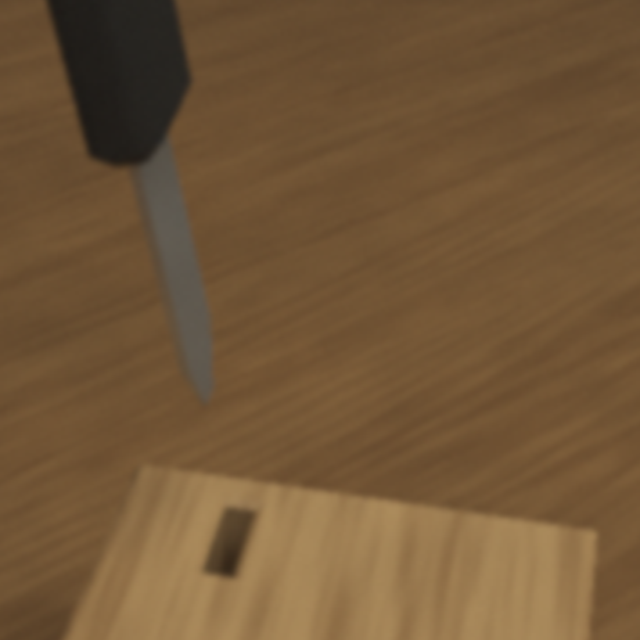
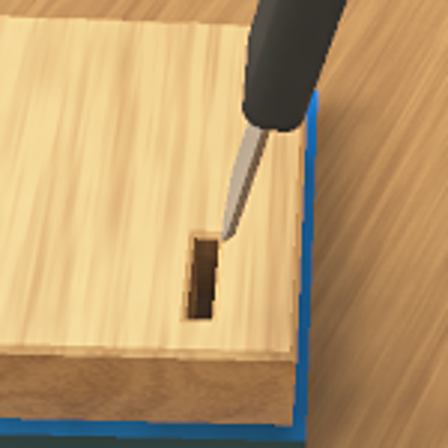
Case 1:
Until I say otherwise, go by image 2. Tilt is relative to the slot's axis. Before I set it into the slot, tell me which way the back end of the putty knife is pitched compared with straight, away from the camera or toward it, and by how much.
Away from the camera by 3°
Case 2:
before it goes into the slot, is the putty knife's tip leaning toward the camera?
yes
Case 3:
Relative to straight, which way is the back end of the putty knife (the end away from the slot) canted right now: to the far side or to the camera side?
Far side
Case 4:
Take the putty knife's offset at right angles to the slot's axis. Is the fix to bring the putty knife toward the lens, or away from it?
Away from the lens, 3.1 mm.
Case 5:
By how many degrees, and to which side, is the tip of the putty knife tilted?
11° to the left
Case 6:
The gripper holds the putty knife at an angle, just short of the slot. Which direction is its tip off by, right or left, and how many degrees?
Left, 11 degrees
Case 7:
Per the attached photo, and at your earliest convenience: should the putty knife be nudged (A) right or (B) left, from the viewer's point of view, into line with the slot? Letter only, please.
B
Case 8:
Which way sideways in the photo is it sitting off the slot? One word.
right
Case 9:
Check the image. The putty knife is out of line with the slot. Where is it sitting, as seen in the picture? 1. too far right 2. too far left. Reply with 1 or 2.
1
